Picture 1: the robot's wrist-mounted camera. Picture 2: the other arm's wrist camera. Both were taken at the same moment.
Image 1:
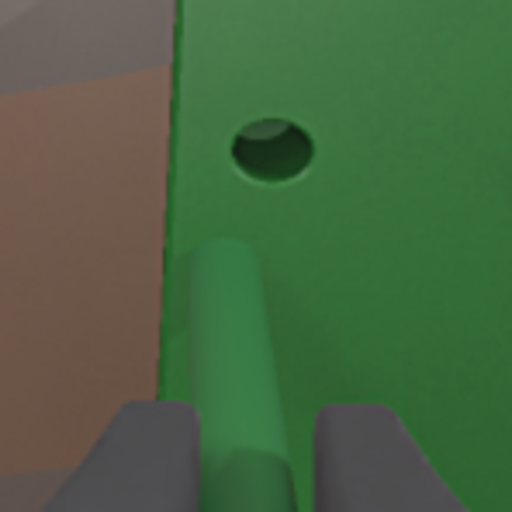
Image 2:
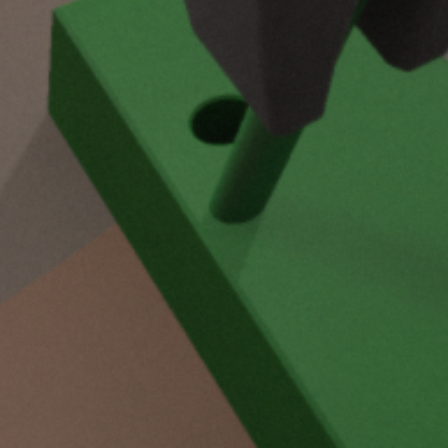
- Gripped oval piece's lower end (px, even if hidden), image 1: (222, 260)
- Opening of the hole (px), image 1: (272, 152)
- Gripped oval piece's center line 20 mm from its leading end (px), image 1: (231, 364)
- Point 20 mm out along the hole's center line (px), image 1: (292, 207)
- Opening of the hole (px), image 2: (225, 119)
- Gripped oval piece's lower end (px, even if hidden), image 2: (238, 203)
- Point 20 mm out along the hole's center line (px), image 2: (244, 23)
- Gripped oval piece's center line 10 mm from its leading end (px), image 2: (254, 167)
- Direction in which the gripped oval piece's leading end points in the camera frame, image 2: [-0.06, 0.44, 0.90]
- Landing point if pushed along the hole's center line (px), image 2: (237, 205)
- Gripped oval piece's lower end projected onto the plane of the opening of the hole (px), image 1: (222, 258)
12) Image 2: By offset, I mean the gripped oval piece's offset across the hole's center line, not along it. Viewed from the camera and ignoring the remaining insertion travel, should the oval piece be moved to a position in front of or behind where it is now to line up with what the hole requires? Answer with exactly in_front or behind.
behind
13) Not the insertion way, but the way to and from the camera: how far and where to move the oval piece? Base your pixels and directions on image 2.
12 mm farther from the camera
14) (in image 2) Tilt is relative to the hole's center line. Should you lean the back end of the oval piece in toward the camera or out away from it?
away
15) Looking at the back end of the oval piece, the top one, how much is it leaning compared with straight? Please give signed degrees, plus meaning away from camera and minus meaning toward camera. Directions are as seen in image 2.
-6°
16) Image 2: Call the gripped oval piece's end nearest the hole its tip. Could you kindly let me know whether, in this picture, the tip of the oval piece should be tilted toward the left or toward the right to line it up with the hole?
The tip should be tilted toward the right.
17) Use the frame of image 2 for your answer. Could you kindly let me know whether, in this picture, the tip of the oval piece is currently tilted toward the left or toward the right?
The tip is tilted toward the left.
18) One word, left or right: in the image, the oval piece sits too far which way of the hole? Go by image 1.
left
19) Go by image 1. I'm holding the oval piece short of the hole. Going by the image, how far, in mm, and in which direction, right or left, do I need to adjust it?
8 mm, right
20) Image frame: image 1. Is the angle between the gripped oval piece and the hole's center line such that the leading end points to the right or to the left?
Right
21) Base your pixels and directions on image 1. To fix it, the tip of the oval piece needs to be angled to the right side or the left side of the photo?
It needs to be angled to the left side.
